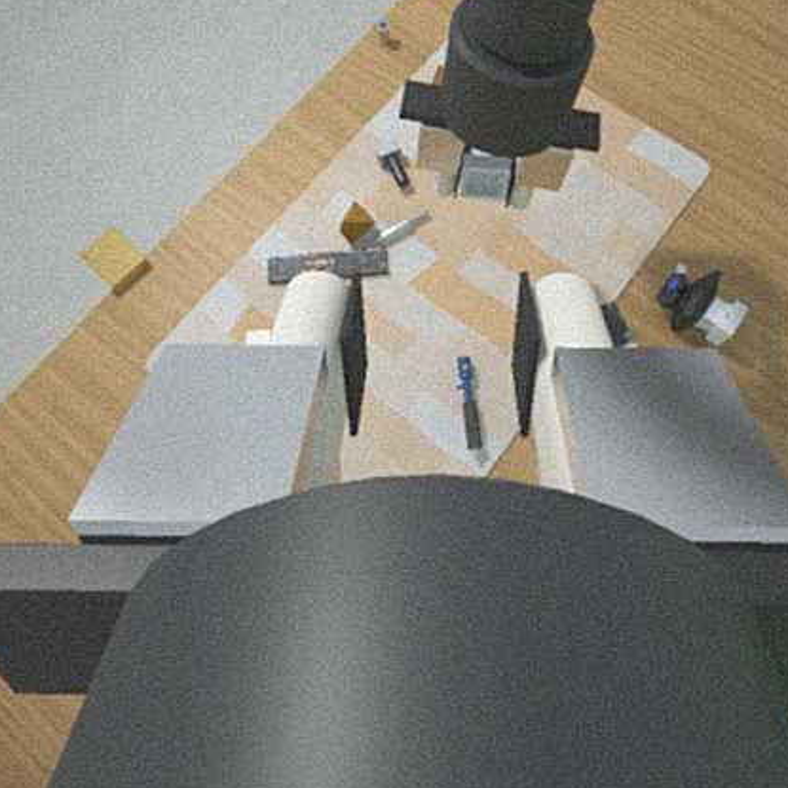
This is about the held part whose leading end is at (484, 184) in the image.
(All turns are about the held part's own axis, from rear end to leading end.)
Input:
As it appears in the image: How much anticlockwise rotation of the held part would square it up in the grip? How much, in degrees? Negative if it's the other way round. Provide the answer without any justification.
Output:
-5.9

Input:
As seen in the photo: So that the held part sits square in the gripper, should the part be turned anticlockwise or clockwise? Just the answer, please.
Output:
clockwise
